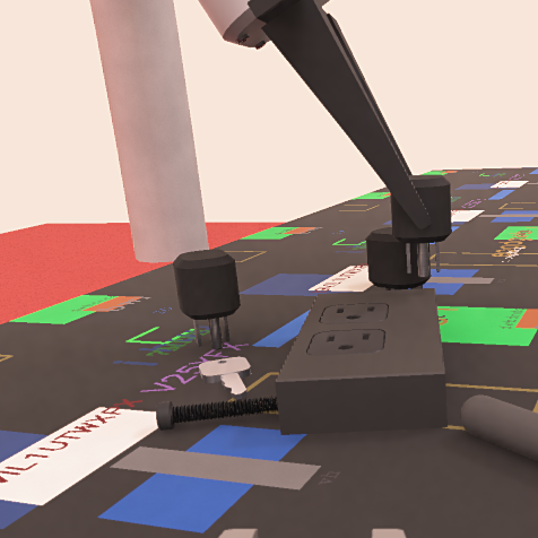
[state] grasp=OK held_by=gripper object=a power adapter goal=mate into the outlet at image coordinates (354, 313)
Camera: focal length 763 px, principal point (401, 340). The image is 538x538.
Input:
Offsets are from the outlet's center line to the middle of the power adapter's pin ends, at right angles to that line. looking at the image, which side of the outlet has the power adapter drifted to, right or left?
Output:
right

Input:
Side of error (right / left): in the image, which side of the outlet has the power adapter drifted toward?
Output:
Right

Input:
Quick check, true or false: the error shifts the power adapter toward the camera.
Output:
False

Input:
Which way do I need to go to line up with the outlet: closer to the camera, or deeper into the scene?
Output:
Closer to the camera.

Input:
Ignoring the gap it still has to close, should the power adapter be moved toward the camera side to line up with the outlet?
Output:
Yes
